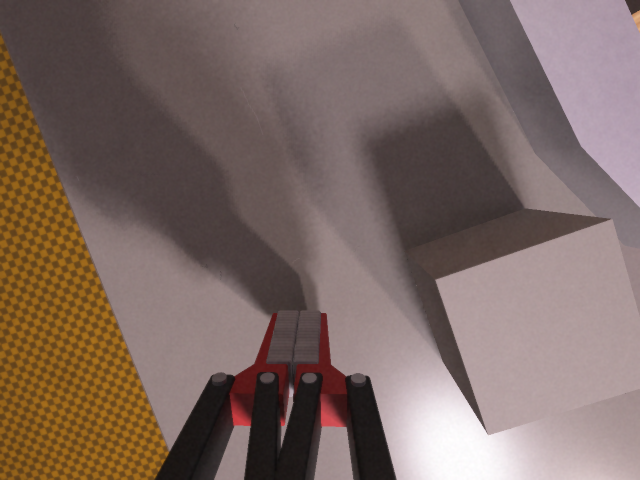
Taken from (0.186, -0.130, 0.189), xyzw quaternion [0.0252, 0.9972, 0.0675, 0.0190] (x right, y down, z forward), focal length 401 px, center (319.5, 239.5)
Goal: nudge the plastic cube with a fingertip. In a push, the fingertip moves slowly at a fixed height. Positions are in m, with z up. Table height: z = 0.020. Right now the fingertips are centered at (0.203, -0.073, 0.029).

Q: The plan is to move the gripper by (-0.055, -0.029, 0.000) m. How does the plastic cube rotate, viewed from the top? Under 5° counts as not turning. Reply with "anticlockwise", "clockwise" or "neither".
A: clockwise

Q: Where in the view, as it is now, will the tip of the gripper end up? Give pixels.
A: (432, 251)

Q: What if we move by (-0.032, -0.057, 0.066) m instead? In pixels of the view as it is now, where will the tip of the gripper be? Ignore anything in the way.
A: (400, 181)

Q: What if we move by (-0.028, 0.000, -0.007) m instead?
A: (365, 318)
